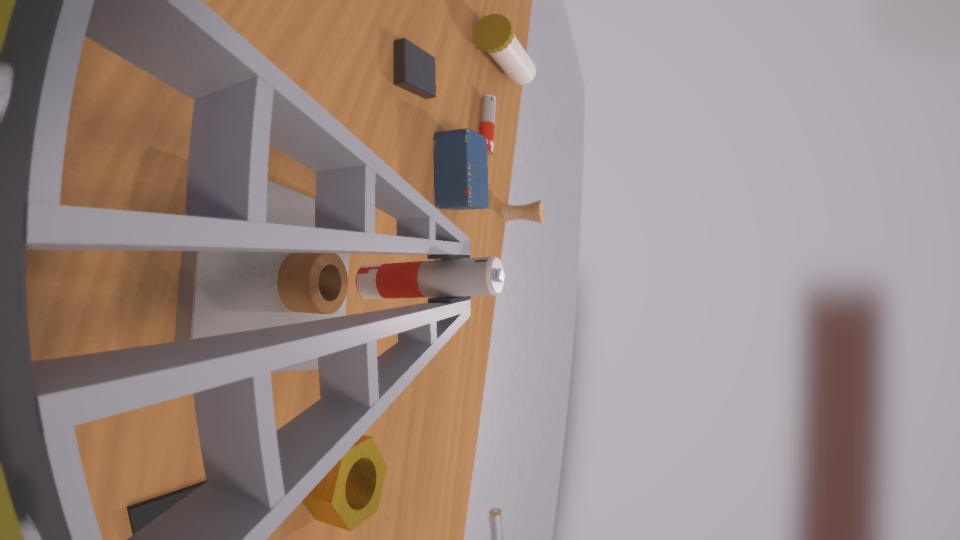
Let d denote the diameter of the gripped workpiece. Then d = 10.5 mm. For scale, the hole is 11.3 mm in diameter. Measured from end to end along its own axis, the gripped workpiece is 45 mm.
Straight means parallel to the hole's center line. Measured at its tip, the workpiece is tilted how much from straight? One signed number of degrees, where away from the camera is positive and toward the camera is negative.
+3°
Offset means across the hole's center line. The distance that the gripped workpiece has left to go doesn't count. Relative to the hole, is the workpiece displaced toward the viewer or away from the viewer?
Away from the viewer
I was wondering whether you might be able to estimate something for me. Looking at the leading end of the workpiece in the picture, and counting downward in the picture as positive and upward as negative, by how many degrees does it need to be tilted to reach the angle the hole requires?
-3°
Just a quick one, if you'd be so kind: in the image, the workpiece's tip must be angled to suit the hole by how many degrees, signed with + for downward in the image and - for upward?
-3°
